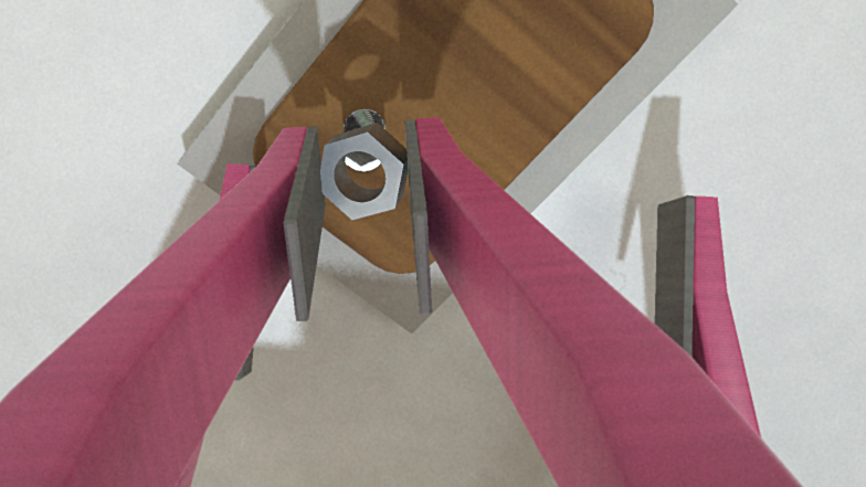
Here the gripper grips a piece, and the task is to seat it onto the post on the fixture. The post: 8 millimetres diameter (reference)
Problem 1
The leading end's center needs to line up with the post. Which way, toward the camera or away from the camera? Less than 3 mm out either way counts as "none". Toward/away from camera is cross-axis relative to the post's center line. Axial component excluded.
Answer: none

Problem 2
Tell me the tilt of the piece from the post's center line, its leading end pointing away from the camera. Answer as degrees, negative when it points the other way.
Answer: 3

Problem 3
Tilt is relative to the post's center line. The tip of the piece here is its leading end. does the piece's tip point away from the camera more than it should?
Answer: yes

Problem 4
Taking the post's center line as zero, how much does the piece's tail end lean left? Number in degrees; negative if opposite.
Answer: 13

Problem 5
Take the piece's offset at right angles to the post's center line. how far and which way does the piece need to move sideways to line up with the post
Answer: 1.2 mm left

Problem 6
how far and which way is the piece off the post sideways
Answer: 1.2 mm right

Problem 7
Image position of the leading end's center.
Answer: [369, 164]

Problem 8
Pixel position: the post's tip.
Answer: [363, 150]

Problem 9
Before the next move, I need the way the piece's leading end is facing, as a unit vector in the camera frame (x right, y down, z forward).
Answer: [0.24, -0.32, 0.92]

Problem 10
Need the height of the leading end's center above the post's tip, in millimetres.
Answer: 7.8 mm

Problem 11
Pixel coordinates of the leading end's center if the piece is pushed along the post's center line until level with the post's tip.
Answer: [370, 148]
